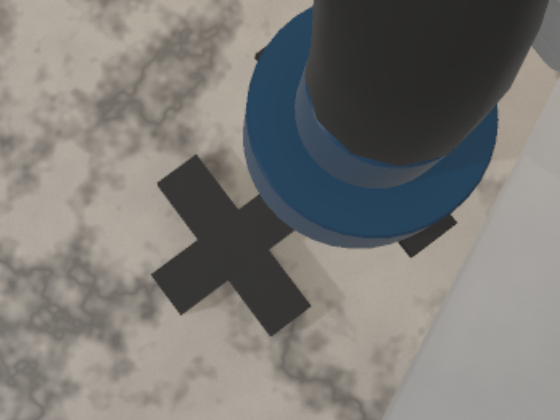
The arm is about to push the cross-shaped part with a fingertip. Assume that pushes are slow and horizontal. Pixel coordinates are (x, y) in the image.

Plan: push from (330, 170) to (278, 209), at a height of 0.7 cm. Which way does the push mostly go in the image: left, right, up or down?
left

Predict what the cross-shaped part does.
It slides along with almost no turn.
